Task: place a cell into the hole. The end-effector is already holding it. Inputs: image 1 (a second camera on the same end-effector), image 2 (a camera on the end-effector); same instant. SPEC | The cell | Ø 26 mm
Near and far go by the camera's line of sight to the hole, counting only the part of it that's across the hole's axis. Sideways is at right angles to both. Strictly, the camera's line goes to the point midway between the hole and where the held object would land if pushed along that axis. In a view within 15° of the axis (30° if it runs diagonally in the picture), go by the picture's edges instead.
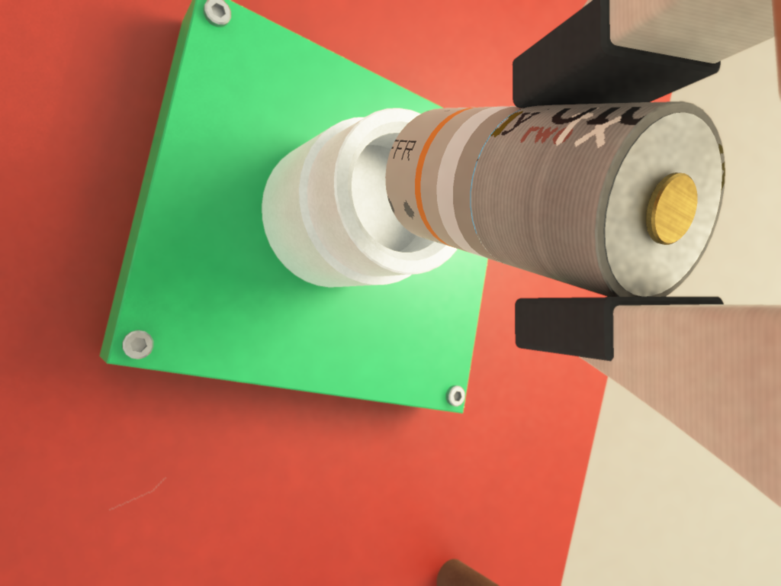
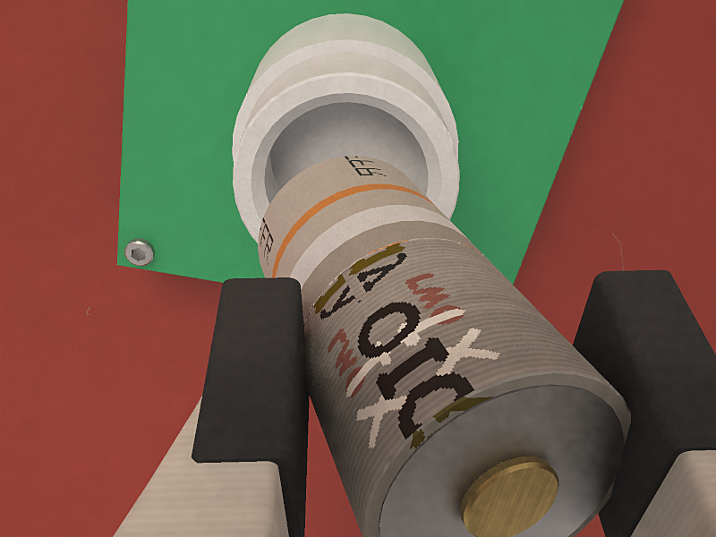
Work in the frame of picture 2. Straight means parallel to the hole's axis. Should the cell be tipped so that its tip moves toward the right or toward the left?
Its tip should move toward the right.
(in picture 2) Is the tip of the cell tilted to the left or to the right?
The tip is tilted to the left.
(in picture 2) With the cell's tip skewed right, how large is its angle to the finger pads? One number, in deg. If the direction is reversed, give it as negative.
-16
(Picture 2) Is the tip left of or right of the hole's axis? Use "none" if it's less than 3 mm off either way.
none
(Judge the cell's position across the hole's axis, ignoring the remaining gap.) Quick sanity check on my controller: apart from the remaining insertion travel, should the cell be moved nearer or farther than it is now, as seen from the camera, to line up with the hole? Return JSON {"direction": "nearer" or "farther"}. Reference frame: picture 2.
{"direction": "nearer"}
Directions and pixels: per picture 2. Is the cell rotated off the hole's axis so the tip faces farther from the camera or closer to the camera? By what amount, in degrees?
0°
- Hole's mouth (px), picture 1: (409, 191)
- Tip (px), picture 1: (439, 175)
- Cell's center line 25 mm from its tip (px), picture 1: (527, 188)
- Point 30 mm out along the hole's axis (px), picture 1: (502, 162)
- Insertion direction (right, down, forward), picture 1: [-0.53, 0.01, 0.85]
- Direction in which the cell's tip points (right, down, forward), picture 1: [-0.50, -0.26, 0.82]
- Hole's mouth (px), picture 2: (346, 187)
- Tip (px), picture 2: (344, 238)
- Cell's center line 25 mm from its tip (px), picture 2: (403, 332)
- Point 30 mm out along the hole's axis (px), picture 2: (349, 282)
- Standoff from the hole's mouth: 14.0 mm
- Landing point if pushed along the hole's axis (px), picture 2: (343, 199)
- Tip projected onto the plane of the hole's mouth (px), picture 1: (401, 187)
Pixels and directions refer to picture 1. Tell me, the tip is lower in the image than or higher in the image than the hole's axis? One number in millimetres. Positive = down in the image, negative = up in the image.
-1.2
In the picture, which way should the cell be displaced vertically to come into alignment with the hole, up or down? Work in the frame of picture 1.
Down
